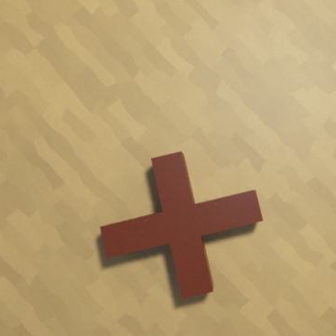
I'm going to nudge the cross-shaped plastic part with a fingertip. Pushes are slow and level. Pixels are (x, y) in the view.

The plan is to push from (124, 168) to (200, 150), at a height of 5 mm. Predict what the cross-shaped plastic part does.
It slides, and turns clockwise by about 45° (seen from above).
